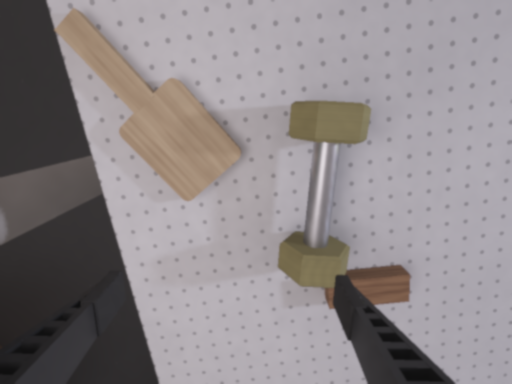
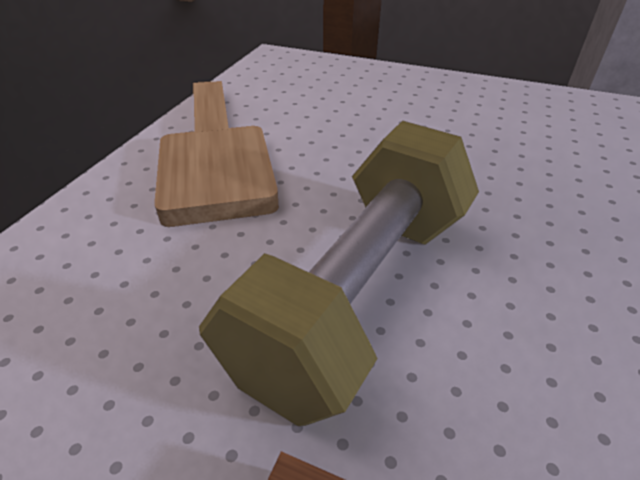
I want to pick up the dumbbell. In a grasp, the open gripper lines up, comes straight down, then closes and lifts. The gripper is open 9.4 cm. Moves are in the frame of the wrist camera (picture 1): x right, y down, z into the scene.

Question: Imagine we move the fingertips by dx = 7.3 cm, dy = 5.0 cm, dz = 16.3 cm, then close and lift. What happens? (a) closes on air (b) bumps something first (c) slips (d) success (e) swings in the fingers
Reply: a

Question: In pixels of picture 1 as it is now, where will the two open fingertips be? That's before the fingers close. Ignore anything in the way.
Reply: (270, 281) and (361, 283)

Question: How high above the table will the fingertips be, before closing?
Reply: 3.1 cm

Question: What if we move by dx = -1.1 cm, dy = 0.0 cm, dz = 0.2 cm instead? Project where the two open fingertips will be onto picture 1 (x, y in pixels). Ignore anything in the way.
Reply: (102, 283) and (308, 287)

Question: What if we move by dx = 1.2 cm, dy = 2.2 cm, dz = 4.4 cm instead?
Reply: (178, 297) and (333, 299)

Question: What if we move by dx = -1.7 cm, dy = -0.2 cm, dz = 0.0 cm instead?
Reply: (86, 281) and (295, 285)
